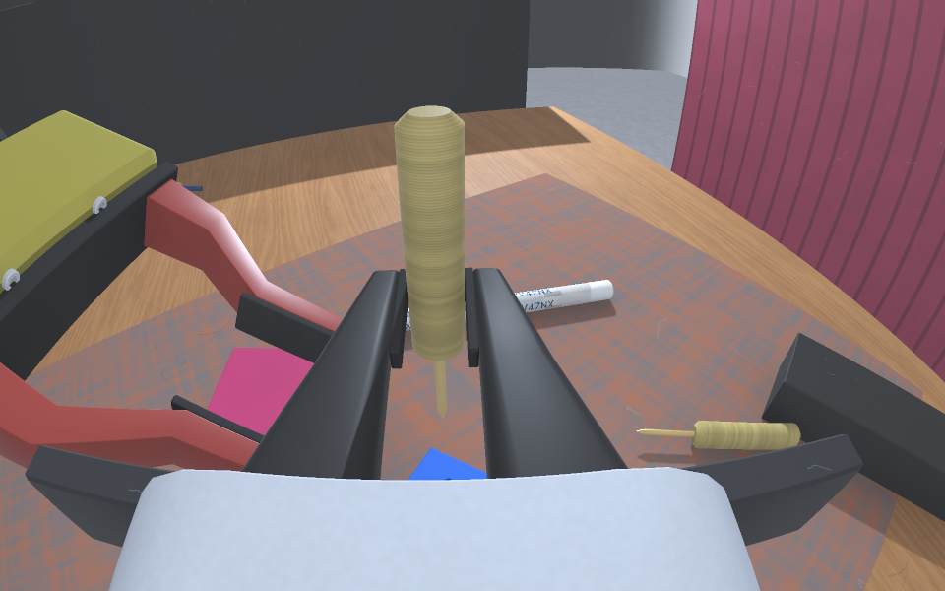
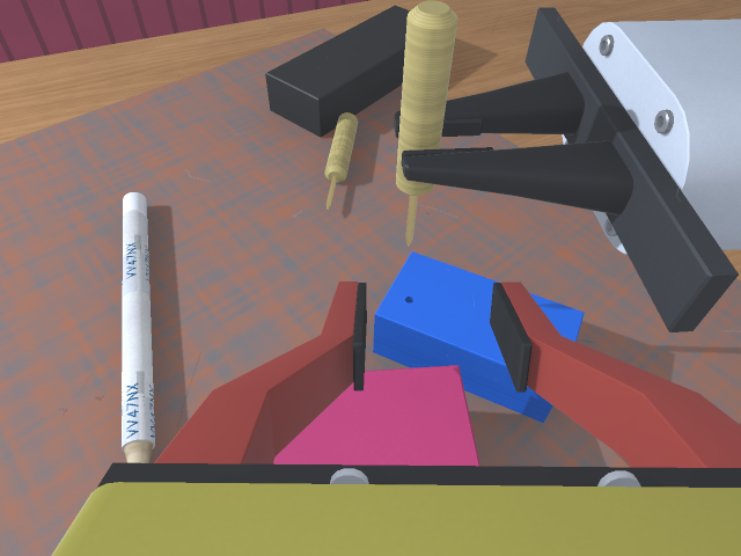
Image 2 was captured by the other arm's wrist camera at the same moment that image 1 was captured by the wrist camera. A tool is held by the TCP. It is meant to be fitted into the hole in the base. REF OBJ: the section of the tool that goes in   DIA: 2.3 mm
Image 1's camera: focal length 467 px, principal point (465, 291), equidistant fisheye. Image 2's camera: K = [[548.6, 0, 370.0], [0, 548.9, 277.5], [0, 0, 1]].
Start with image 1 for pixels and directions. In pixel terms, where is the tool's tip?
(442, 418)
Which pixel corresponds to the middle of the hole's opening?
(448, 482)
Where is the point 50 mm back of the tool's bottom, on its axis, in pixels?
(433, 232)
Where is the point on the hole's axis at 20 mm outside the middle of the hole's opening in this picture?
(446, 443)
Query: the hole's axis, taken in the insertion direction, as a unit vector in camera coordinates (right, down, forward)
[0.00, 0.80, 0.61]
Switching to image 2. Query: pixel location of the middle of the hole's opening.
(409, 299)
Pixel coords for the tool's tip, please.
(408, 246)
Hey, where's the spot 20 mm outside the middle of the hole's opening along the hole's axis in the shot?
(414, 260)
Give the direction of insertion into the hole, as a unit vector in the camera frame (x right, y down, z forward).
[-0.02, 0.65, 0.76]
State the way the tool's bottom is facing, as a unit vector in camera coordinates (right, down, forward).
[-0.02, 0.65, 0.76]
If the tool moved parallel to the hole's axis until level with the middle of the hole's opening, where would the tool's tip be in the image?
(402, 301)
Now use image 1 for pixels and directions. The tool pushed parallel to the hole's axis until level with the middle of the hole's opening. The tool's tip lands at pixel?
(446, 475)
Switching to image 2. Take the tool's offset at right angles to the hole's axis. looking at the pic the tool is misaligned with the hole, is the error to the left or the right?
to the left
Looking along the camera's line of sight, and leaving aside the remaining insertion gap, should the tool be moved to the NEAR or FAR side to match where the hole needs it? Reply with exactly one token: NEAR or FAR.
FAR
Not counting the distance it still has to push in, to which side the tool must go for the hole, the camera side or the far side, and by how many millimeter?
To the far side, 1.1 mm.
